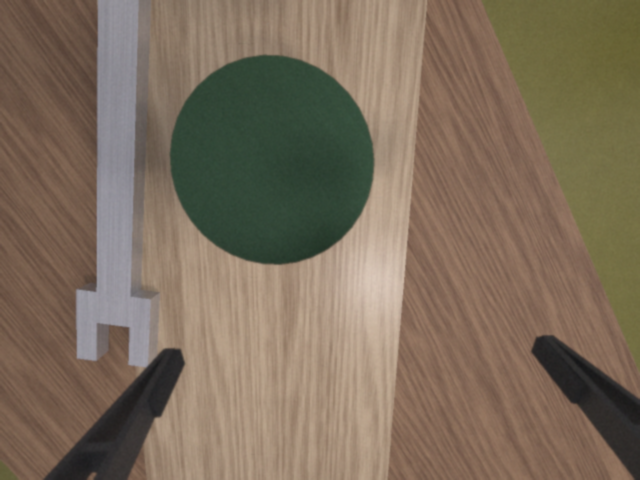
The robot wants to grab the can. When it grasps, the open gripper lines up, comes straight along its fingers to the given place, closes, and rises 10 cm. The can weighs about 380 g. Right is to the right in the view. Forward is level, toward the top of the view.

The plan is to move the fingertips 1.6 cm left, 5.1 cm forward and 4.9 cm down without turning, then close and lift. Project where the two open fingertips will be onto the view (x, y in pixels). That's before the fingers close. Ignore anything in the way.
(183, 185) and (437, 176)

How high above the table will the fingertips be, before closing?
8.9 cm

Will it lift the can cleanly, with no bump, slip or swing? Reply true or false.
true
